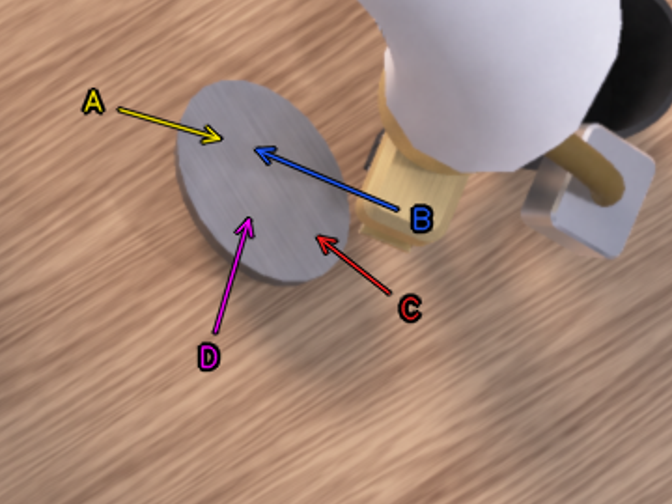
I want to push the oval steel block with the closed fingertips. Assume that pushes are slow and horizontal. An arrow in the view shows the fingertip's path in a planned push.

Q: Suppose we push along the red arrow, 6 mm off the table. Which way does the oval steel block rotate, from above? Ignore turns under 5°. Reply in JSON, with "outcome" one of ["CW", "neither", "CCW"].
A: {"outcome": "neither"}
